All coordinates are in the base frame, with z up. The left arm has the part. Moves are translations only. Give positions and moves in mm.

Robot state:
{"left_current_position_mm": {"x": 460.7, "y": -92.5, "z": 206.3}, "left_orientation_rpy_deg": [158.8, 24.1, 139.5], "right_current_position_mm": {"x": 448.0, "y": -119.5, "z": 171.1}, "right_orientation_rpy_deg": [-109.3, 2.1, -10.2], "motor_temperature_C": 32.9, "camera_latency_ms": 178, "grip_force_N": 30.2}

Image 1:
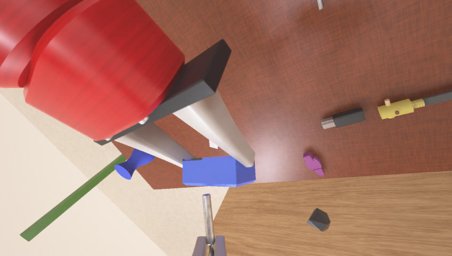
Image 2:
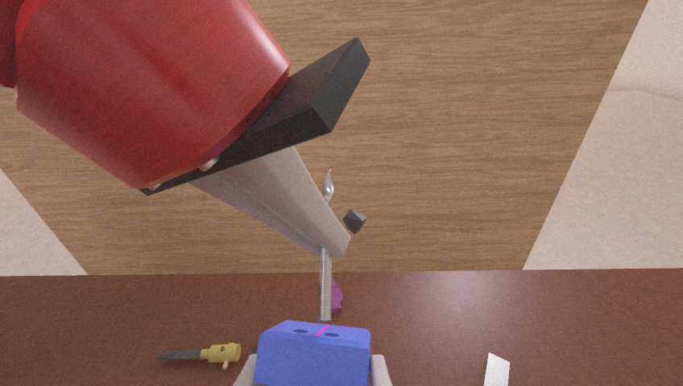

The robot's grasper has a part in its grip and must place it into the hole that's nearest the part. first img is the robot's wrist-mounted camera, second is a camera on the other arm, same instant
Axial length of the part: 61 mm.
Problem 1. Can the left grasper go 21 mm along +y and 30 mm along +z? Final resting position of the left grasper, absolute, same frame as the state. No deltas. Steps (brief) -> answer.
Now at {"x": 460.7, "y": -92.5, "z": 206.3}
Move by {"x": 0.0, "y": 21.0, "z": 30.0}
x: 460.7 + 0.0 = 460.7
y: -92.5 + 21.0 = -71.5
z: 206.3 + 30.0 = 236.3
So: {"x": 460.7, "y": -71.5, "z": 236.3}
